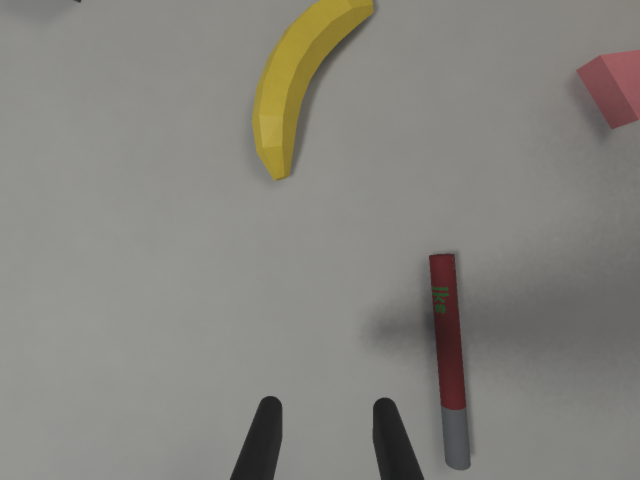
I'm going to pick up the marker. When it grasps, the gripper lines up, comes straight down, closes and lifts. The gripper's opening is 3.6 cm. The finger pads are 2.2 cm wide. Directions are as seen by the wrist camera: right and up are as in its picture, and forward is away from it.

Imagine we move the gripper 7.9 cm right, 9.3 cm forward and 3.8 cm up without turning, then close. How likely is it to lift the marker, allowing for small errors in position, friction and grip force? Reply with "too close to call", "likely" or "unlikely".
likely
